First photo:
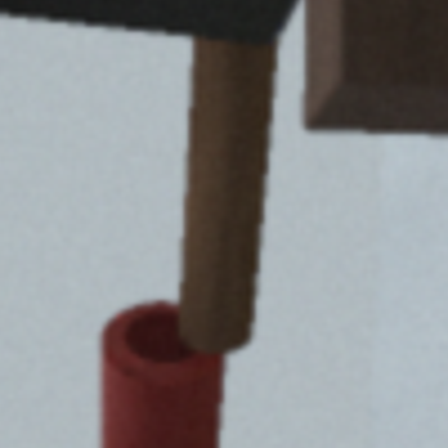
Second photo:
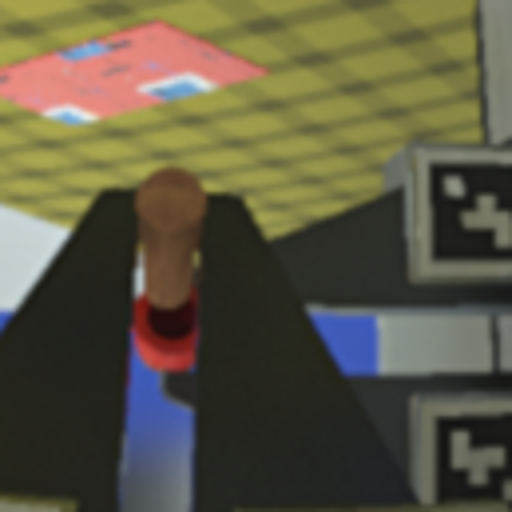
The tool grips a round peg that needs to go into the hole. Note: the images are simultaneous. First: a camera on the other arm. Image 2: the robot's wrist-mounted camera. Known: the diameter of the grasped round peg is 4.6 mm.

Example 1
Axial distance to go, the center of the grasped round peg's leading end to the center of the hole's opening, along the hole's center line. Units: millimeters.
0.2 mm
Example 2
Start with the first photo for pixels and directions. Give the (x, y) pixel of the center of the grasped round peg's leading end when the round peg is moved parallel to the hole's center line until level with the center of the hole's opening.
(215, 331)
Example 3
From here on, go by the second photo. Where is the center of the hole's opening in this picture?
(172, 316)
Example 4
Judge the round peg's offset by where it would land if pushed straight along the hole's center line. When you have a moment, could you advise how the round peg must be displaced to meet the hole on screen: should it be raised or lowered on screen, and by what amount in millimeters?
Lowered, 3.1 mm
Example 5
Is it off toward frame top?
Yes
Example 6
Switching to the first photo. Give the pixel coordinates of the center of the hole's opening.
(163, 336)
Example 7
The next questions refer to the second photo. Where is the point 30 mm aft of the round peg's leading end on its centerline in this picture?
(170, 220)
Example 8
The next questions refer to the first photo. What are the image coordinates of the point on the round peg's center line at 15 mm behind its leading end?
(230, 119)
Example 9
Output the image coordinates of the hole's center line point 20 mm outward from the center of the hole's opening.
(176, 44)
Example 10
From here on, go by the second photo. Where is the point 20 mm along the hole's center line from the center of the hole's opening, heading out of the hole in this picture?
(175, 284)
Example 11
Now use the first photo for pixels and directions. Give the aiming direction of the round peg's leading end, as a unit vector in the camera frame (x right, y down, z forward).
[-0.06, 0.91, 0.41]
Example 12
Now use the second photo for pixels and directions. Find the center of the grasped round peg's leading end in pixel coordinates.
(167, 285)
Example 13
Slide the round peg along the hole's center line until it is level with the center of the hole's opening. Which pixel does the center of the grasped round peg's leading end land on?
(167, 285)
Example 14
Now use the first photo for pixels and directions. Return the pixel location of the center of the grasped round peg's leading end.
(215, 329)
